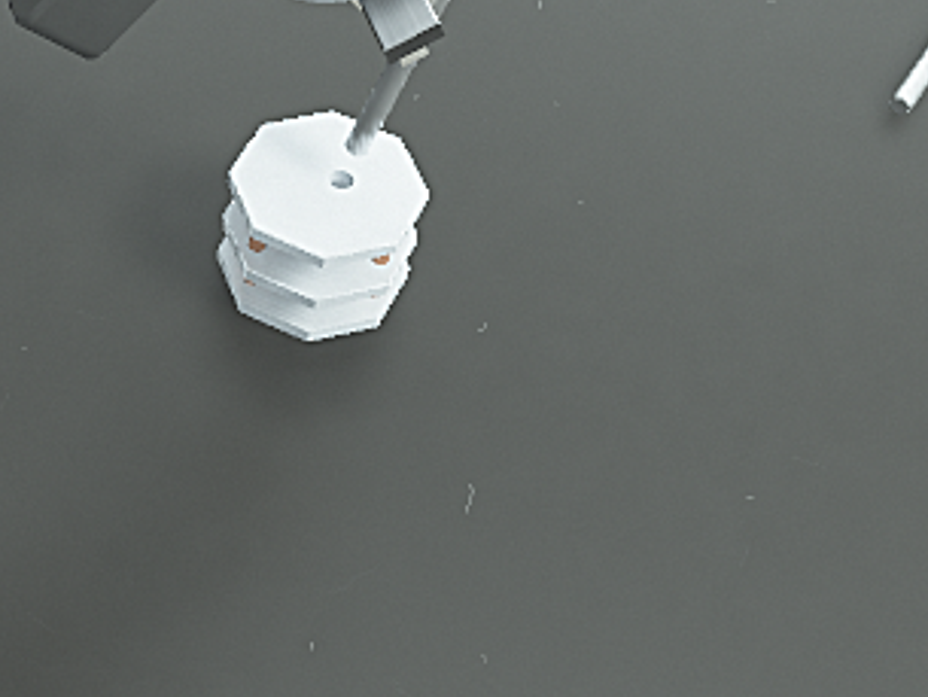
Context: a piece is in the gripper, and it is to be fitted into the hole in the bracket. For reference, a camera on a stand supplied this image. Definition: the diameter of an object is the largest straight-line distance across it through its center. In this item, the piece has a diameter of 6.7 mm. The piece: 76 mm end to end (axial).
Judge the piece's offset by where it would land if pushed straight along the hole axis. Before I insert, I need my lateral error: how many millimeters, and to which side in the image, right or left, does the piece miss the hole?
2 mm, right

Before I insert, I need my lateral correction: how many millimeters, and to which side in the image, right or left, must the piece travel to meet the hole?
2 mm, left

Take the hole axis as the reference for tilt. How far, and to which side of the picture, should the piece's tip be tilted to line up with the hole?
13° to the right

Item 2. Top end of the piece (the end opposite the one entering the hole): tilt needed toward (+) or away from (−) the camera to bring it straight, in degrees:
8°
